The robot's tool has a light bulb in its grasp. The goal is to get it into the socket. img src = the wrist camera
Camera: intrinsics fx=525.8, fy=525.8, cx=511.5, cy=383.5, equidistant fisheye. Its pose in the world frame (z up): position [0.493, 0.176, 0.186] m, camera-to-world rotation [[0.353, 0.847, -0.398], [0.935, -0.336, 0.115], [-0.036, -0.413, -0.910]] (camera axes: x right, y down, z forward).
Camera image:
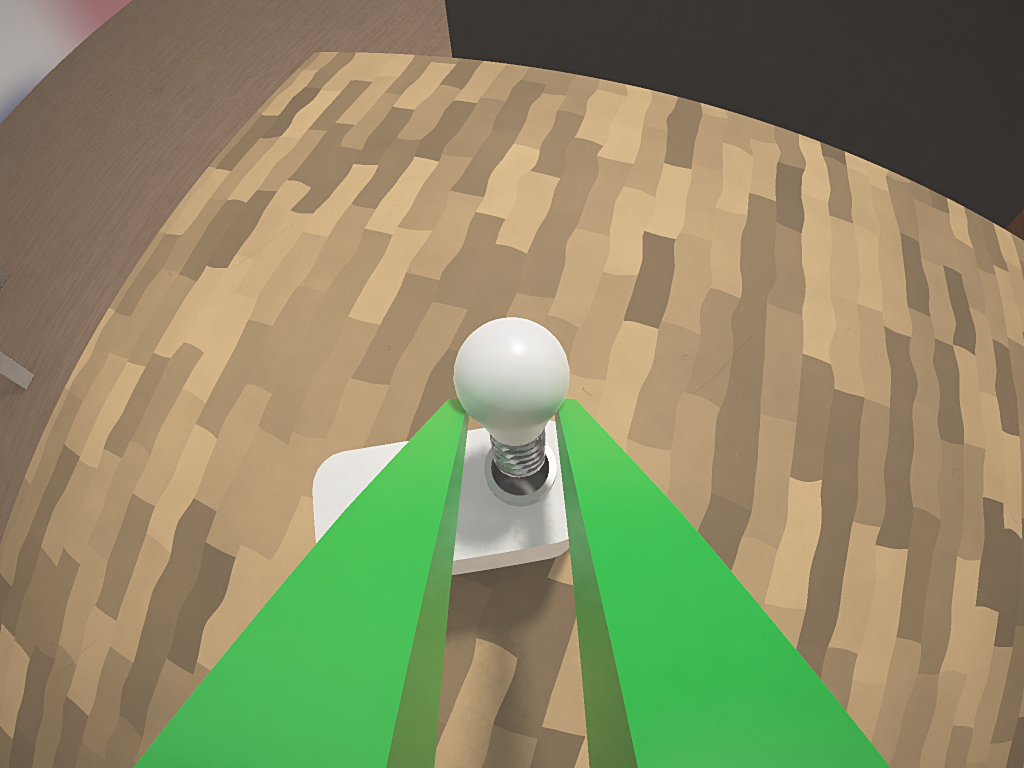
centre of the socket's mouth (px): (520, 467)
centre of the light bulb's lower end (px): (519, 457)
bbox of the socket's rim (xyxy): [491, 439, 549, 495]
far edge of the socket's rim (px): (518, 439)
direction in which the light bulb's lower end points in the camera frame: [0.07, 0.70, 0.71]
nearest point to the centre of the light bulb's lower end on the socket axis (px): (520, 463)
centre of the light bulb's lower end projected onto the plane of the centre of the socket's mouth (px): (520, 460)
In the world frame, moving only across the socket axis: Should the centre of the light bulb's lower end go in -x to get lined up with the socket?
no
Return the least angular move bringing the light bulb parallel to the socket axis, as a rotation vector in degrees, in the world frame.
[5, 20, 0]
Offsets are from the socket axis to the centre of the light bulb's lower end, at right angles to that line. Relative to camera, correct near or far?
Near
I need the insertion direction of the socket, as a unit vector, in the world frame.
[0.00, 0.00, -1.00]
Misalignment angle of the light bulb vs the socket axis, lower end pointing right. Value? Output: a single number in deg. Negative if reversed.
+1
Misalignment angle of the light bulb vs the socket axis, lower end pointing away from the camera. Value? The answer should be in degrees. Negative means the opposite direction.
-21
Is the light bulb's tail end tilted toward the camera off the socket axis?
no
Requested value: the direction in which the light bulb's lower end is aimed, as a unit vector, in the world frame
[0.34, -0.09, -0.94]
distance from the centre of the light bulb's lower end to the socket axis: 1.8 mm
